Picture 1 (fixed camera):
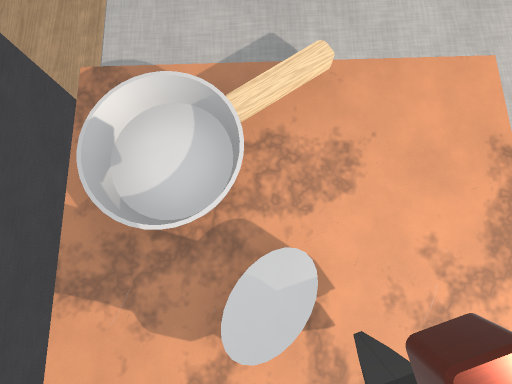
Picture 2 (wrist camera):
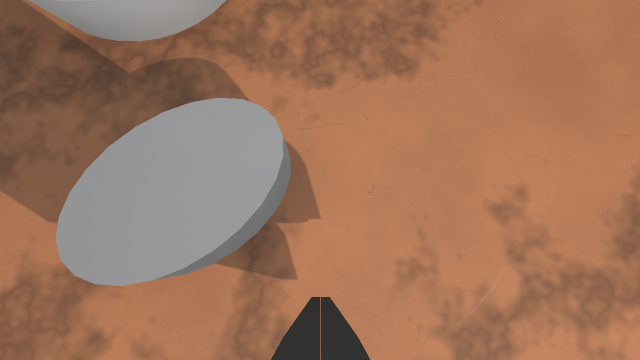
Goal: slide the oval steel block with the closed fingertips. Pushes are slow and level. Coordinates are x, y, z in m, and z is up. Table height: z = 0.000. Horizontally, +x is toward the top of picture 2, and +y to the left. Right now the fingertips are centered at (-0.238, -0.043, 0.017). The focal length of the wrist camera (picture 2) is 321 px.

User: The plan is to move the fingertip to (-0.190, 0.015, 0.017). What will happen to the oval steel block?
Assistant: It slides along with almost no turn.
